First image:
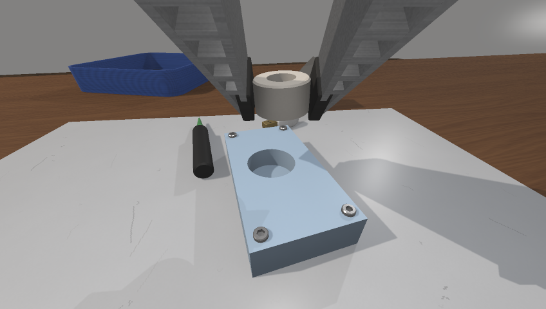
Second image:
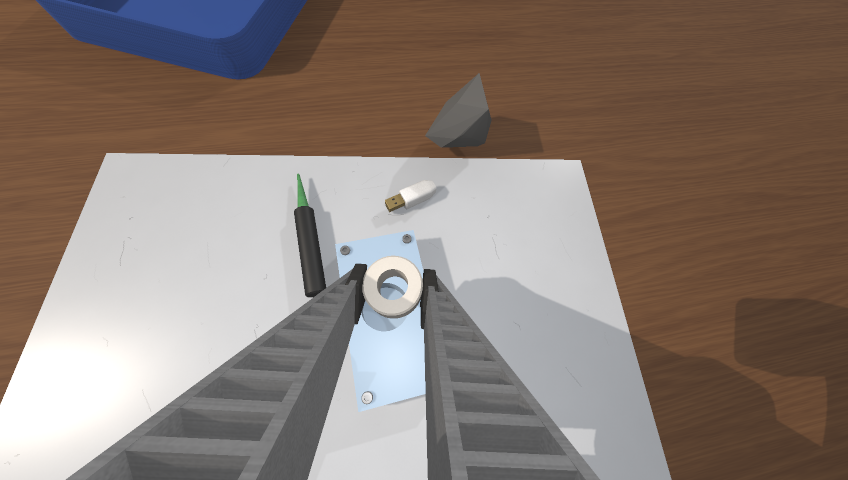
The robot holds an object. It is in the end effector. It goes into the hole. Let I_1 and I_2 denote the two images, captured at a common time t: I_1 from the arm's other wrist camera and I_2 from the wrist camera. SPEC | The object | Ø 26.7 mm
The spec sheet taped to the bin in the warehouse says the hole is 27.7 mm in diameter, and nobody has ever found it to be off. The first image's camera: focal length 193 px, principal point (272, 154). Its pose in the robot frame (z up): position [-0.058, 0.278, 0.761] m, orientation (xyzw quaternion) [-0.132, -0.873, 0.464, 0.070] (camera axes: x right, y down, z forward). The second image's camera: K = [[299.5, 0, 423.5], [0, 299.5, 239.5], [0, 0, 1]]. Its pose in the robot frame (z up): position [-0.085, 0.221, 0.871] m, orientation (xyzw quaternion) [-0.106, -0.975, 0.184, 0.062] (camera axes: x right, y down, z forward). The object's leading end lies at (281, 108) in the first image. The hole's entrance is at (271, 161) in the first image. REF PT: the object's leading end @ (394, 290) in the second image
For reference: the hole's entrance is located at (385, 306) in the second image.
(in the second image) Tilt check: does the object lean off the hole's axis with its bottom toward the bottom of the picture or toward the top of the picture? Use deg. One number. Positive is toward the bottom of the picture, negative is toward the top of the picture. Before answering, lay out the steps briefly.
Bottom at (394, 290)
10 mm back along its center line: (393, 286)
If it were straight, that would be at (394, 285)
The difference has a component of 0.9 px toward the bottom of the picture
At about 2.17 px/mm, that's 0.9 / 2.17 = 0.4 mm
Its tail end leans asin(0.4 / 10) = 2° that way, so its bottom points toward the top of the picture
Final answer: -2
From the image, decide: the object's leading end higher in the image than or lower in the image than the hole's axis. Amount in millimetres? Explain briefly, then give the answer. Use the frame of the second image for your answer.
Bottom at (394, 290), hole at (385, 306)
Gap along the axis ≈ 30.9 mm
Pushed straight in, it lands at (395, 301)
Its miss has a component of 4.7 px toward the top of the picture
Scale that way ≈ 1.74 px/mm
Offset = 4.7 / 1.74 = 2.7 mm
Final answer: Higher, 2.7 mm
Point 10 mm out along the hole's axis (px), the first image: (271, 147)
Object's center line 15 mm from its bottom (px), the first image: (281, 78)
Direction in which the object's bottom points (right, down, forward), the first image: [0.05, 0.80, 0.60]
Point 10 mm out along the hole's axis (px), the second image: (384, 303)
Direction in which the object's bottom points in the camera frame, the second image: [-0.03, 0.33, 0.94]
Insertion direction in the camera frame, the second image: [-0.08, 0.37, 0.93]
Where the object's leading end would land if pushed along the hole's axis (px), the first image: (280, 158)
